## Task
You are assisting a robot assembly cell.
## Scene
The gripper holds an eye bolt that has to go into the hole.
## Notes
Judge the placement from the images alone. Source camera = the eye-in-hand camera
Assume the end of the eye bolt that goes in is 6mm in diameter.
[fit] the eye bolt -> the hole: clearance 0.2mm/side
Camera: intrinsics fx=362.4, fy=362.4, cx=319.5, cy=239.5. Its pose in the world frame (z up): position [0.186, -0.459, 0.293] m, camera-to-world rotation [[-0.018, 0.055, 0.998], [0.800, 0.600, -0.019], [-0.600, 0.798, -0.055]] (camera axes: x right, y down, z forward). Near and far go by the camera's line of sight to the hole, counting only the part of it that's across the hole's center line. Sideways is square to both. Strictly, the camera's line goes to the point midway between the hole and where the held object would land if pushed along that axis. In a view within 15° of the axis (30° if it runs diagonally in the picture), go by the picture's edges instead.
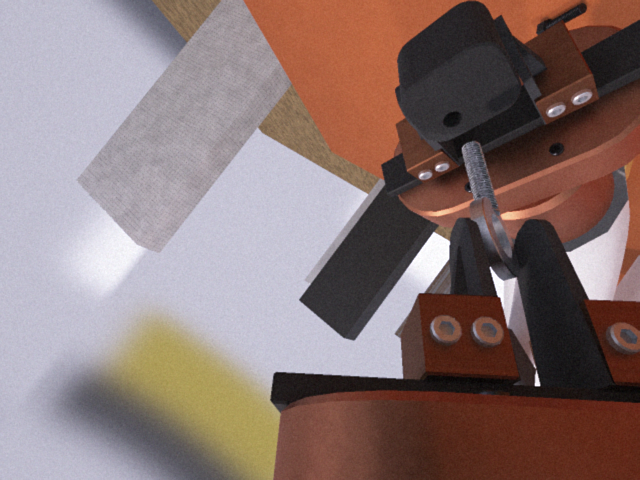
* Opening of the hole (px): (452, 119)
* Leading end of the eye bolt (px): (471, 147)
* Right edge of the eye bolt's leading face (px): (480, 144)
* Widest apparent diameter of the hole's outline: 20 px
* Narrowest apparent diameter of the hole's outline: 14 px
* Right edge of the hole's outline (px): (462, 116)
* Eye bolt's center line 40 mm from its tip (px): (498, 250)
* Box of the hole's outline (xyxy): [443, 111, 462, 127]
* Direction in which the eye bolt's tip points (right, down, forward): [0.05, -0.83, 0.55]
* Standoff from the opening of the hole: 13 mm
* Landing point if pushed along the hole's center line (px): (464, 122)
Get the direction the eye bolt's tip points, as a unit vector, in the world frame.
[0.51, -0.47, -0.72]
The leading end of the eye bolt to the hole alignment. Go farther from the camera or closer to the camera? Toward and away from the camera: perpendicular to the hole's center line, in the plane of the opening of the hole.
Closer
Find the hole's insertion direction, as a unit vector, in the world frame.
[0.51, -0.46, -0.73]
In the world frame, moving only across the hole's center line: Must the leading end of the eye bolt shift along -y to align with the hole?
Yes
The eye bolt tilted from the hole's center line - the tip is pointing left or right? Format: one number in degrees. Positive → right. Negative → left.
-1
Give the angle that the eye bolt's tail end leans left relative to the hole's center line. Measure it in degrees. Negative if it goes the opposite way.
-1
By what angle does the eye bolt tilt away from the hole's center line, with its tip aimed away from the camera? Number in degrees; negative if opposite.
0
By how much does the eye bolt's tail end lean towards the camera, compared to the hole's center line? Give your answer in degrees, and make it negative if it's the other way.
0
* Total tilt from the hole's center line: 1°
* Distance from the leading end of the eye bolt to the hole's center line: 5 mm
